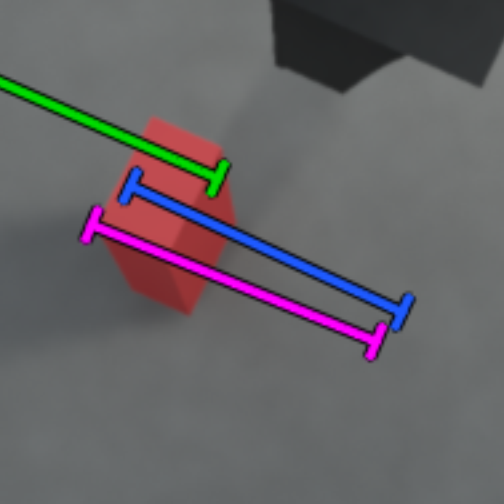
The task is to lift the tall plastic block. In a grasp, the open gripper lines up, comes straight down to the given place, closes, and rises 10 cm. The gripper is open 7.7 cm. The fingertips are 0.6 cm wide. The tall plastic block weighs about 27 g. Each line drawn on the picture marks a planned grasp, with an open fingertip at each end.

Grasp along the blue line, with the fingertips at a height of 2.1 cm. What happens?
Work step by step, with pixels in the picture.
Open fingertips: (130, 186) and (402, 312)
Way in: clear.
The fingers overlap it by 3.9 cm from their tips.
Width at the pads: 2.0 cm
Once gripped, the pads press on it head-on.
Weight: about 27 g
Center of mass: (172, 224), 0.7 cm horizontally from the middle of where it's gripped
The pads can hold that.
Answer: It's held firmly, and lifts cleanly.
